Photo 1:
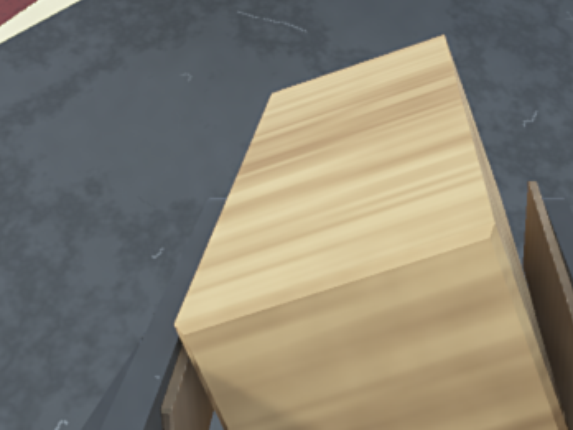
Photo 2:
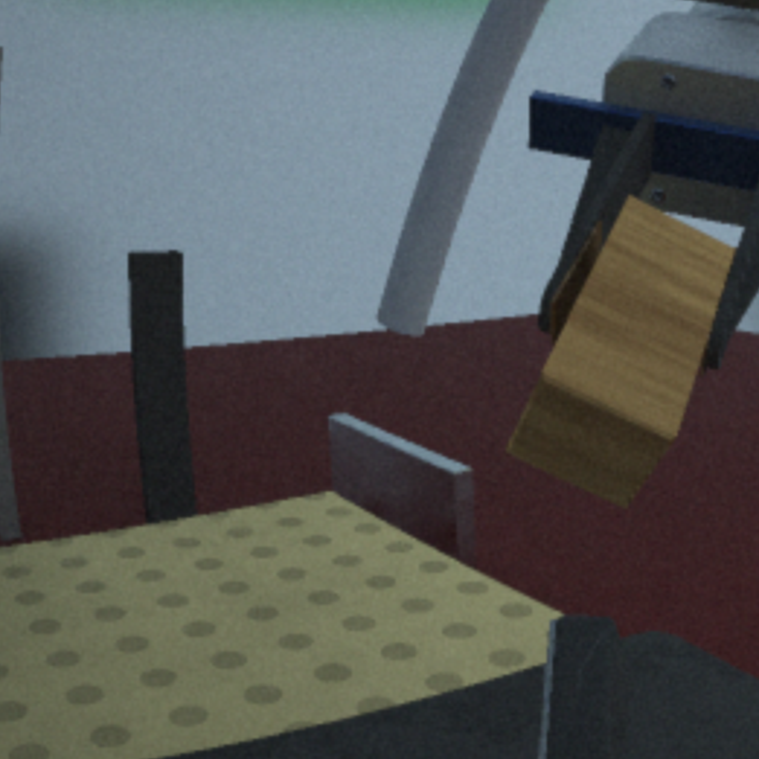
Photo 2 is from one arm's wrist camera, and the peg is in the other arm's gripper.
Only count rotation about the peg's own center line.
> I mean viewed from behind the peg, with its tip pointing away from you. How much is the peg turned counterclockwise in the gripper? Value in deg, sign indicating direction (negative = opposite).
19
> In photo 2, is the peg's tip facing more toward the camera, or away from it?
Toward
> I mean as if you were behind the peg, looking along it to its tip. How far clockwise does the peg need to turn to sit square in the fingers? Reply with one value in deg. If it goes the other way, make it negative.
19
